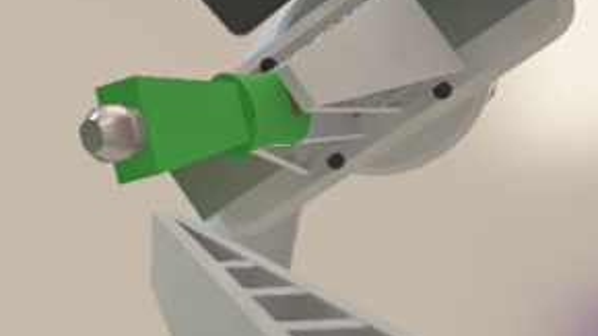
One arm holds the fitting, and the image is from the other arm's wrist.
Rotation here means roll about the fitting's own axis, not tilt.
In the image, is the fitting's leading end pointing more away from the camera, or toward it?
toward
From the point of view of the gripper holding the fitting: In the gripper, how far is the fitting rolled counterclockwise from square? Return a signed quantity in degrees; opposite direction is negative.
21
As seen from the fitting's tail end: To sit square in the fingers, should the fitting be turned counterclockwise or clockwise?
clockwise
